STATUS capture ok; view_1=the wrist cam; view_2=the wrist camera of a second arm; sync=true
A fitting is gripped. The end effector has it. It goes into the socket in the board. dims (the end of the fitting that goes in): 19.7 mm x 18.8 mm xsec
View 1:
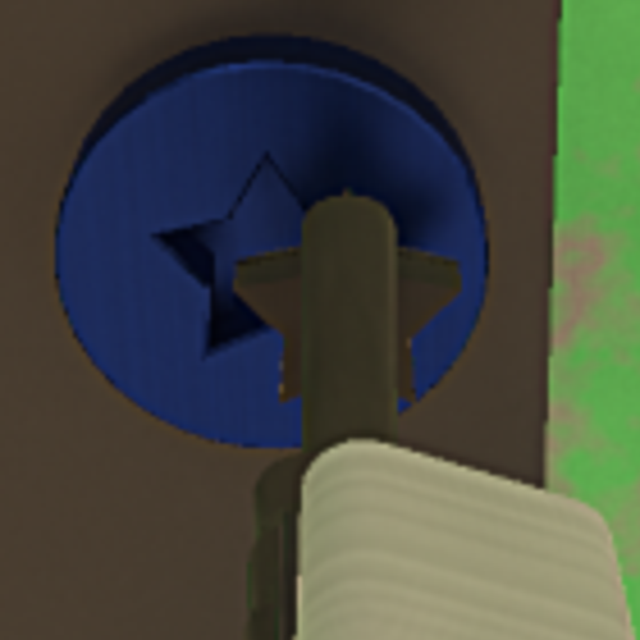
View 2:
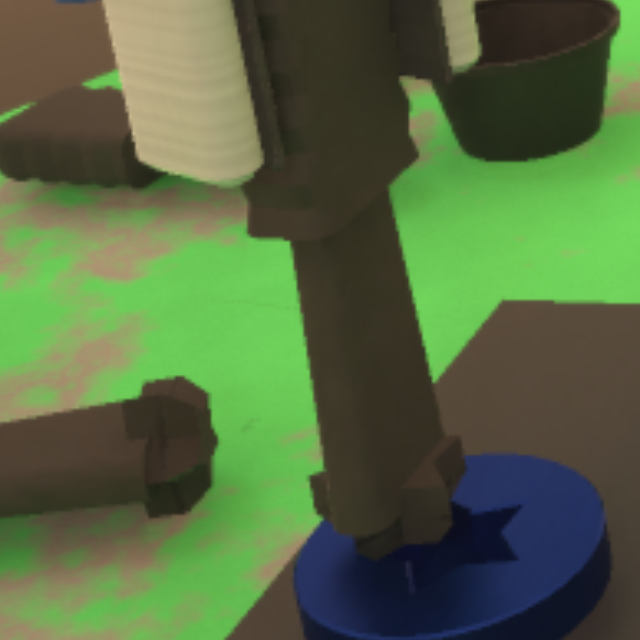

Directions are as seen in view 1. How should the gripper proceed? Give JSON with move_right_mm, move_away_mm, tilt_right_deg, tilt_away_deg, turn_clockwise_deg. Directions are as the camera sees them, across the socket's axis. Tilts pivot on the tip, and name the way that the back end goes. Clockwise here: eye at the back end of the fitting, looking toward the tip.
{"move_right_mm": -7.0, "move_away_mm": 0.5, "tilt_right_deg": 0, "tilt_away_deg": 0, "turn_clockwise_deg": -2}
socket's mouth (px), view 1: (271, 268)
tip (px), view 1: (347, 271)
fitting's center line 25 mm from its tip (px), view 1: (348, 419)
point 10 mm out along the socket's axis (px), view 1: (267, 321)
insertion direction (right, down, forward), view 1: [0.00, -0.44, 0.90]
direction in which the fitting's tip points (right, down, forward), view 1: [0.00, -0.44, 0.90]
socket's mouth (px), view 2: (450, 538)
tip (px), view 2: (400, 529)
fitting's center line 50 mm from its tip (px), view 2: (334, 185)
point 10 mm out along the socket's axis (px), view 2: (438, 473)
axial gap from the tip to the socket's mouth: 1.1 mm
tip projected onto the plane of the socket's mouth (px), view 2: (401, 535)
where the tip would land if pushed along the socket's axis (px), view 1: (347, 266)
